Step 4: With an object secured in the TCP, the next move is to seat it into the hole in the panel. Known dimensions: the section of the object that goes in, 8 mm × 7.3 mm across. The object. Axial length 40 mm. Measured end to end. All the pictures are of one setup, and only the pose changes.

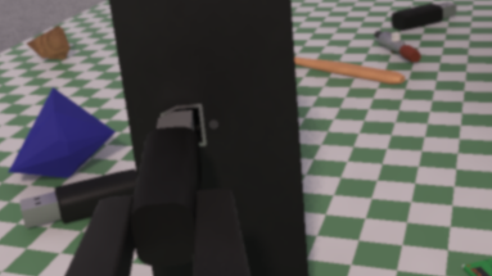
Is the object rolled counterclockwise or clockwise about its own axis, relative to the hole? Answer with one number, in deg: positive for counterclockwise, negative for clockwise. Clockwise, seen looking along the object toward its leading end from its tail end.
-1
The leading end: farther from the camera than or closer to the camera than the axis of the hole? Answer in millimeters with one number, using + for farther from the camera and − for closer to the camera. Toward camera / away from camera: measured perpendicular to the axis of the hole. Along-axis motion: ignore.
-0.4
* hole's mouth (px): (183, 126)
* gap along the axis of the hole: 2.4 mm

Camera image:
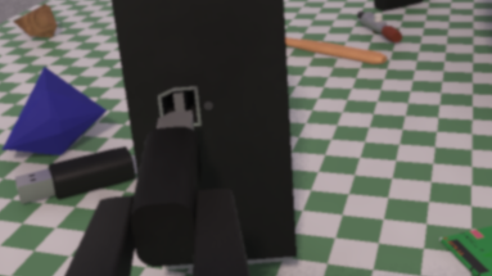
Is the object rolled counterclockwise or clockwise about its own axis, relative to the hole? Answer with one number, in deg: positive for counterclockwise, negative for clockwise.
0
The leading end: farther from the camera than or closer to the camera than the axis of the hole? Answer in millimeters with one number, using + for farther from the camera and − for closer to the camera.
0.0
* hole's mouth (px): (179, 107)
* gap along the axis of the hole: 10.9 mm

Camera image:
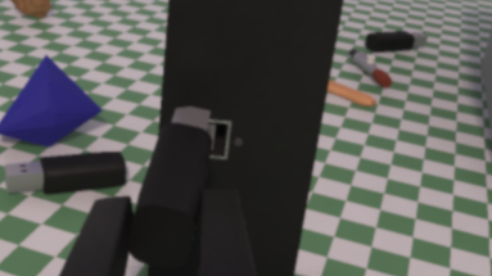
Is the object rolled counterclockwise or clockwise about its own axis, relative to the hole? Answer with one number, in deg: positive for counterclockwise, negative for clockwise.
-6
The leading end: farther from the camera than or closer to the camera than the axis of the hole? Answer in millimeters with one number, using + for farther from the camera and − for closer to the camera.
-8.2
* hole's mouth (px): (209, 138)
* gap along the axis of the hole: 9.2 mm

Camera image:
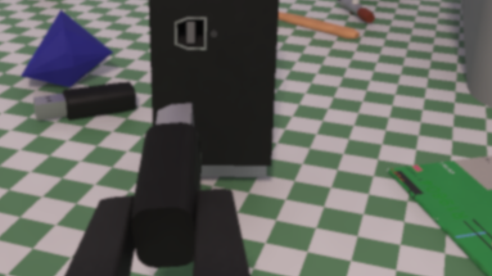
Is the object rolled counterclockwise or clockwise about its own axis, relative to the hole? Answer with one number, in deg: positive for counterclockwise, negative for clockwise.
5
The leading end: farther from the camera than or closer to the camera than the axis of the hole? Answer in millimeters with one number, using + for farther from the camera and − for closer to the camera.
0.7
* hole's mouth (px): (190, 33)
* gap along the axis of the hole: 56.7 mm

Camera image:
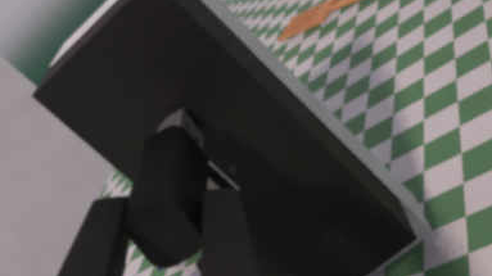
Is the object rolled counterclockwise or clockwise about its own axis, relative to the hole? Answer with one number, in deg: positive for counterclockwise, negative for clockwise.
-11
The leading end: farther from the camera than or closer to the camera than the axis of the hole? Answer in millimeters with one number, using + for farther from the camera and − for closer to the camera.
-14.7
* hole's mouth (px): (210, 187)
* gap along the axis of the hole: 1.7 mm

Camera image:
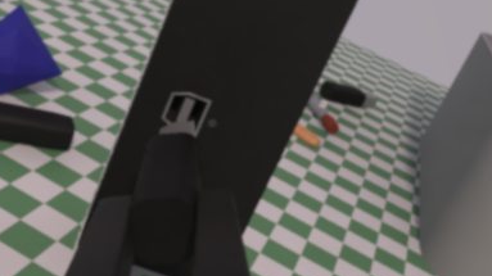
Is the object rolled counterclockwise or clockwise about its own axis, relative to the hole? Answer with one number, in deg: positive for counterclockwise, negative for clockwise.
27
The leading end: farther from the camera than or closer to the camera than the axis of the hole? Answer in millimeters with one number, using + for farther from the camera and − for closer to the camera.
1.8
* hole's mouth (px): (185, 112)
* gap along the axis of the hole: 11.3 mm

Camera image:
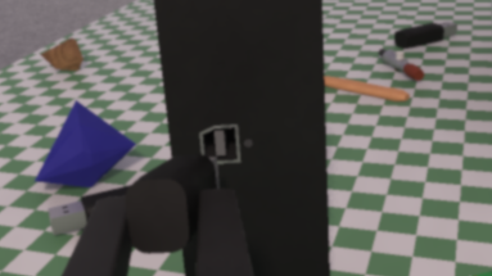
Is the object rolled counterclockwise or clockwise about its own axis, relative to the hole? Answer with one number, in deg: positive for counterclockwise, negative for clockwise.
2
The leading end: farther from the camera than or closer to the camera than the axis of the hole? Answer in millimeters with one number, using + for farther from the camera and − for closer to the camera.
1.1
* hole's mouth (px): (219, 144)
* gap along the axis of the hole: 14.7 mm

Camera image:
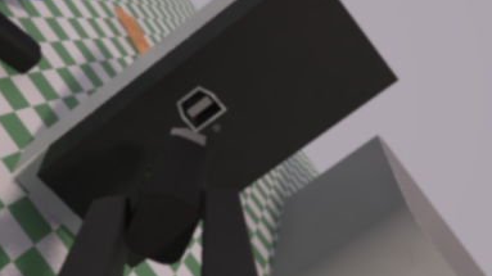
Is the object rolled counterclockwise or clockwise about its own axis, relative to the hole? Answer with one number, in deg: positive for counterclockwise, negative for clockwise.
28
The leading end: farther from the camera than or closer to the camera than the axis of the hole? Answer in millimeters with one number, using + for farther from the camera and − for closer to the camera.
-0.1
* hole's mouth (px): (199, 108)
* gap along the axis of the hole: 21.4 mm
